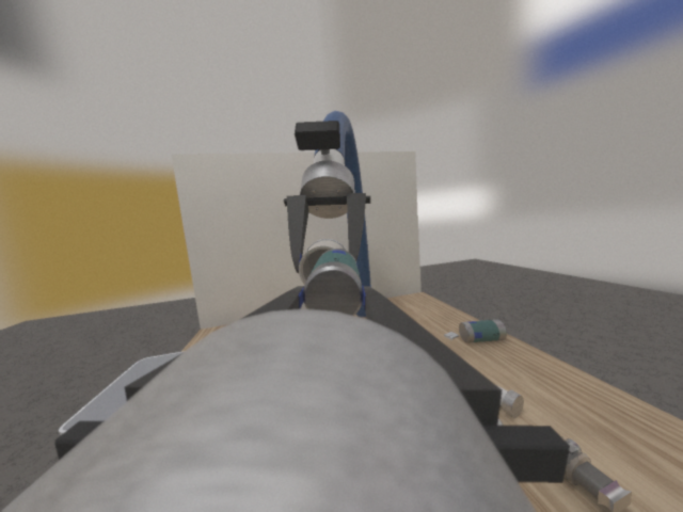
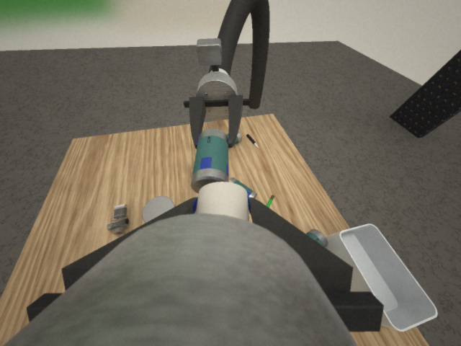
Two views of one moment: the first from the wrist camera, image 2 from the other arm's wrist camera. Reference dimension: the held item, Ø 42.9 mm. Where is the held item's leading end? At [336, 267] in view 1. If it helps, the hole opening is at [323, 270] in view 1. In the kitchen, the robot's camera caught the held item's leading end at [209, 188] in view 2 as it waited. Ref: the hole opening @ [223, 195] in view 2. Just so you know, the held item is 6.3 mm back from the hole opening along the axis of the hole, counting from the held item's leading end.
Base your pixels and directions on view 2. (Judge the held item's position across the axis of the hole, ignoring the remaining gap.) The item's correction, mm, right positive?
15.6 mm
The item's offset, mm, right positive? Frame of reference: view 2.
-15.6 mm
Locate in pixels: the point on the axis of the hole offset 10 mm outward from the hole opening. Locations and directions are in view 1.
[322, 273]
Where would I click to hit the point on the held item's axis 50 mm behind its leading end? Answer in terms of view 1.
[334, 282]
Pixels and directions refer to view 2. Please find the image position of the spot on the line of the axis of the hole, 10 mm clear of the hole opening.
[223, 187]
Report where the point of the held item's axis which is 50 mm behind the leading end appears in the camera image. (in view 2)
[212, 155]
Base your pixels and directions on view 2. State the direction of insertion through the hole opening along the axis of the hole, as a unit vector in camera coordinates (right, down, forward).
[0.00, 0.78, -0.62]
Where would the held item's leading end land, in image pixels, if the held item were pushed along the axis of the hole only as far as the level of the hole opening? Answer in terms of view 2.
[209, 193]
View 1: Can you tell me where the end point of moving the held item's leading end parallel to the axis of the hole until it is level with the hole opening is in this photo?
[337, 266]
